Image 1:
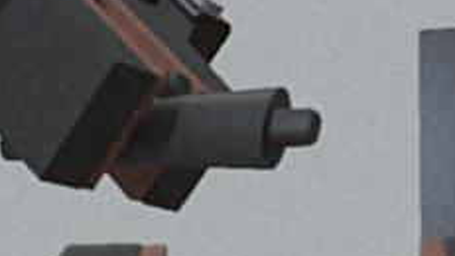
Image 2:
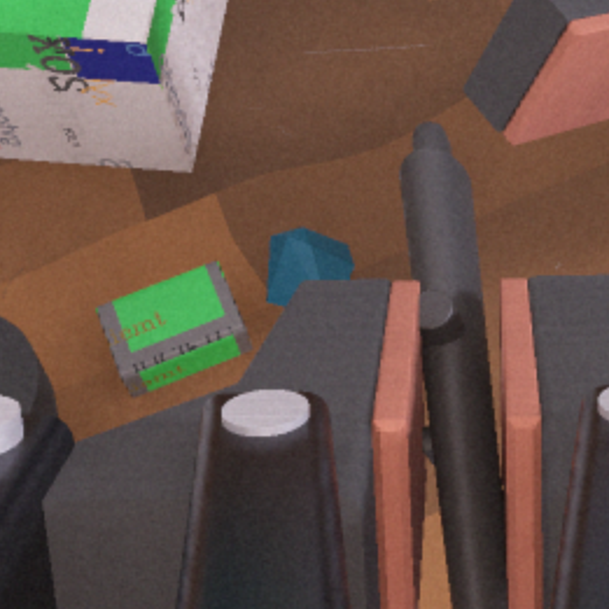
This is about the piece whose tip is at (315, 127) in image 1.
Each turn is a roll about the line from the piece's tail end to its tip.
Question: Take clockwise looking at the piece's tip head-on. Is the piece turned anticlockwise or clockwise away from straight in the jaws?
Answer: Clockwise
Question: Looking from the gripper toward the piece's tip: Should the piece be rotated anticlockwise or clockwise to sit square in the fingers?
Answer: Clockwise
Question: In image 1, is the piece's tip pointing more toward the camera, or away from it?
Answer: Toward
